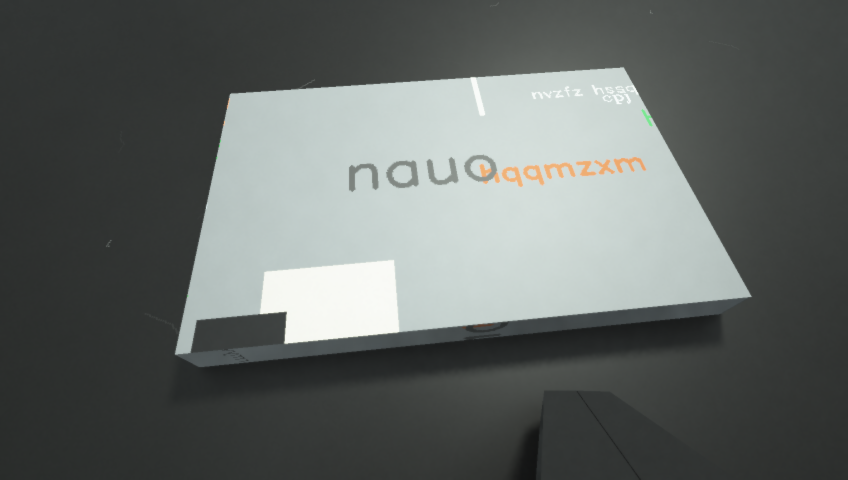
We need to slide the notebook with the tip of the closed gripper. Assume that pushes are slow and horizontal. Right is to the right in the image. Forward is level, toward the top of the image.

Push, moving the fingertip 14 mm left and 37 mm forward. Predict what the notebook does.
It slides along with almost no turn.

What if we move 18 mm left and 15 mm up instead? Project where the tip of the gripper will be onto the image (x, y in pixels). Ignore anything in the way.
(502, 389)

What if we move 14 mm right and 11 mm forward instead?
(623, 353)
